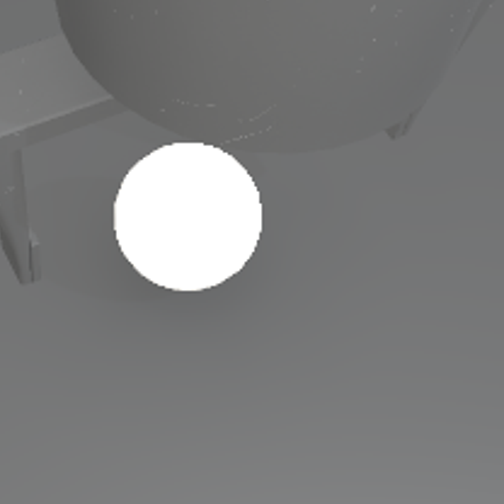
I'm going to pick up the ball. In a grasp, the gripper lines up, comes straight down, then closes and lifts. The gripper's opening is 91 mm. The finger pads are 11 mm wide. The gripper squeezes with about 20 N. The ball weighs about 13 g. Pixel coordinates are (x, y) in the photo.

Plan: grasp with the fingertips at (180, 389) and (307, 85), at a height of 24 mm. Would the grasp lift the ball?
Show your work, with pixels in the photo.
Way in: clear.
The fingers overlap it by 8 mm from their tips.
They meet a corner or a slope.
That's too steep for friction to hold.
Answer: No
